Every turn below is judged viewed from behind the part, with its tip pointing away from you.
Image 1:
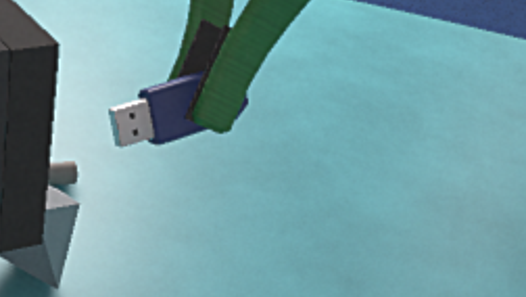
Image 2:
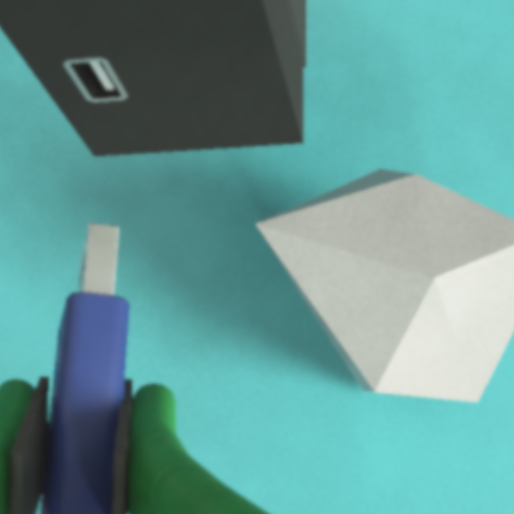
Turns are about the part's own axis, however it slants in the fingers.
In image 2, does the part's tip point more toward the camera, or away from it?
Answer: Away

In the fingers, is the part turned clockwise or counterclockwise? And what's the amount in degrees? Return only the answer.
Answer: Clockwise, 9°

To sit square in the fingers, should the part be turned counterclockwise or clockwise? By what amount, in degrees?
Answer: Counterclockwise, 9°
